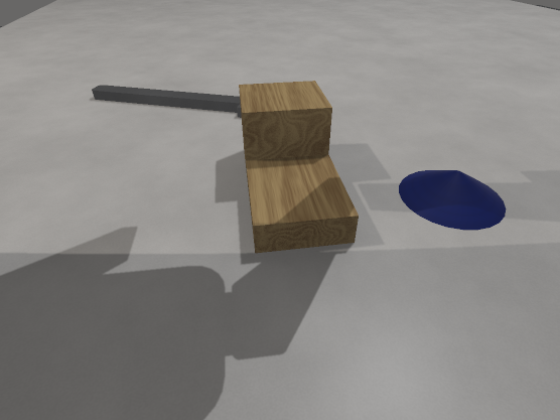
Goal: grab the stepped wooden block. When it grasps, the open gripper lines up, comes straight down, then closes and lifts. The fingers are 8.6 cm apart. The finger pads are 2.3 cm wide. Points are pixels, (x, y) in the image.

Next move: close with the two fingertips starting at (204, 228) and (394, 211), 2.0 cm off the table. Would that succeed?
No
